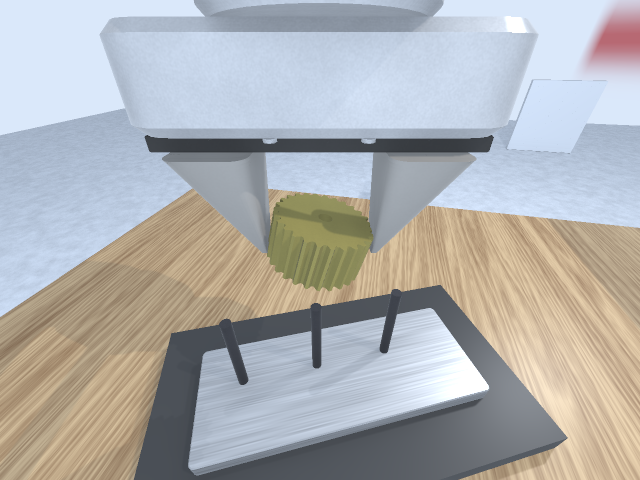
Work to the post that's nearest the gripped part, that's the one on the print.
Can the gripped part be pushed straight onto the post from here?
No. Tilt the gripped part's upper end 14° left, pivoting on its leading end. Move the gripped part 0.6 mm right and 0.9 mm closer to the camera. Then slide it straight on.
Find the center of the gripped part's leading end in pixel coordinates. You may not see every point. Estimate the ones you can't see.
(313, 256)
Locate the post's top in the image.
(315, 307)
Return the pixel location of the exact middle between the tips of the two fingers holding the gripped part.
(319, 246)
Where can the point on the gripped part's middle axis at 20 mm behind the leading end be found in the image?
(323, 224)
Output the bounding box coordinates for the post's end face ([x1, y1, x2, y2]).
[310, 302, 321, 311]
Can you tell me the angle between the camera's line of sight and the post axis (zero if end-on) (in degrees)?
41°
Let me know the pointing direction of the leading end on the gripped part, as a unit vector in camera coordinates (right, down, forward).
[-0.24, 0.80, 0.56]
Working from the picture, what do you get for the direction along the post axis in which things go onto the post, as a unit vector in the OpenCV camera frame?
[0.00, 0.82, 0.58]
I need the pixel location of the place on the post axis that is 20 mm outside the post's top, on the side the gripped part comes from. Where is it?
(315, 282)
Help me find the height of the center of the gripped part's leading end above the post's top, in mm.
37.7 mm
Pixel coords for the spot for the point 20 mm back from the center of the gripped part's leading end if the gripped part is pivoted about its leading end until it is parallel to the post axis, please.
(313, 223)
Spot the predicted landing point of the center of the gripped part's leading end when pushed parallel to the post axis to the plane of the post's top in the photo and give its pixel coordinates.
(314, 306)
